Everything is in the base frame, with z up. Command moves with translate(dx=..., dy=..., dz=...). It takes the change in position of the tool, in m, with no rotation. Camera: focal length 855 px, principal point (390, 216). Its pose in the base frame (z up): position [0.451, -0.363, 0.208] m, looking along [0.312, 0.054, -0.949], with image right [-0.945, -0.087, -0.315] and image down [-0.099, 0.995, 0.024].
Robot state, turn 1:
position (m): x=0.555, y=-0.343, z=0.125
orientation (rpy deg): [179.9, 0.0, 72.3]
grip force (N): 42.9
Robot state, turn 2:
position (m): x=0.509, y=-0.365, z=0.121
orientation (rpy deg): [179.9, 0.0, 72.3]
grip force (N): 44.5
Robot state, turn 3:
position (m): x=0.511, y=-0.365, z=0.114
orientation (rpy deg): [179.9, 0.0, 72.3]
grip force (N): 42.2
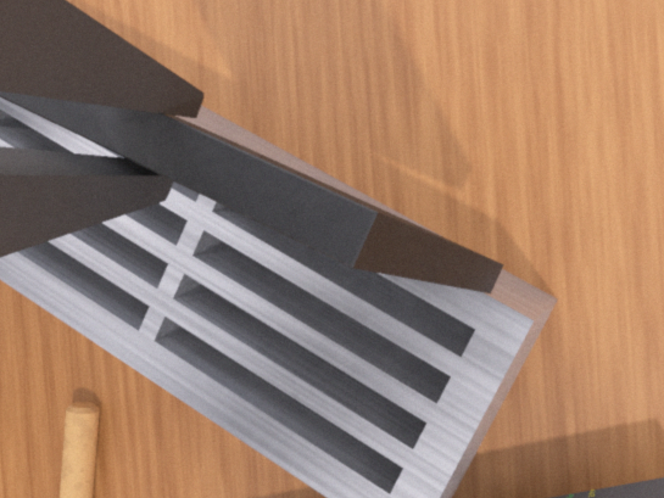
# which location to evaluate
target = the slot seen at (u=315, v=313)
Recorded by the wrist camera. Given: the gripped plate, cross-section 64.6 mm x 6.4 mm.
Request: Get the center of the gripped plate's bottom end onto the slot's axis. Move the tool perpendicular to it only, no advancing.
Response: translate(dx=0.009, dy=0.022, dz=0.000)

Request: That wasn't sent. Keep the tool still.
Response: translate(dx=0.000, dy=0.000, dz=0.000)

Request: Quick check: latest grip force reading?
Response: 42.2 N
